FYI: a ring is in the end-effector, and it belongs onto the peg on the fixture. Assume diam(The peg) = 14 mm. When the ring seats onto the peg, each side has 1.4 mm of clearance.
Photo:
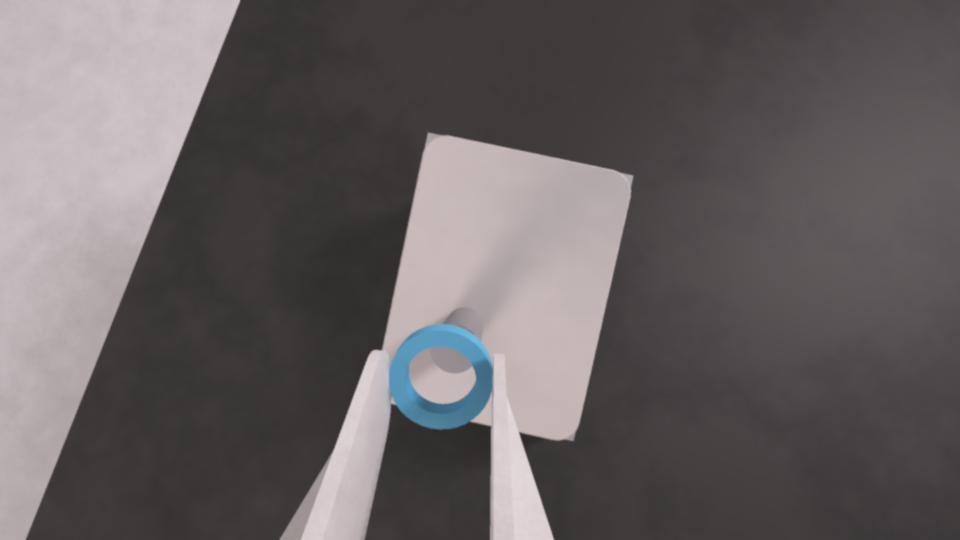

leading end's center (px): (442, 371)
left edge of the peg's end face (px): (430, 348)
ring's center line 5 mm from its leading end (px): (440, 379)
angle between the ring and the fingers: 21°
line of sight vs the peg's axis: 12°
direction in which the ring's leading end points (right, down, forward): [0.02, -0.18, 0.98]
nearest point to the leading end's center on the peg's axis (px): (448, 363)
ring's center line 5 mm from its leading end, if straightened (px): (440, 376)
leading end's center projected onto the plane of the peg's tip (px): (449, 355)

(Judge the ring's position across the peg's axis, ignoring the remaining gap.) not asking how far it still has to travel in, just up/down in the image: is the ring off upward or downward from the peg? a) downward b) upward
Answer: a

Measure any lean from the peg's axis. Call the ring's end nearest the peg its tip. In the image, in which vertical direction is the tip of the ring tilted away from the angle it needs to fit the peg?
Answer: Up

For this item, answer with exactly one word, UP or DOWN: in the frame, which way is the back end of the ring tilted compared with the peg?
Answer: DOWN
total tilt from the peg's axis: 8°
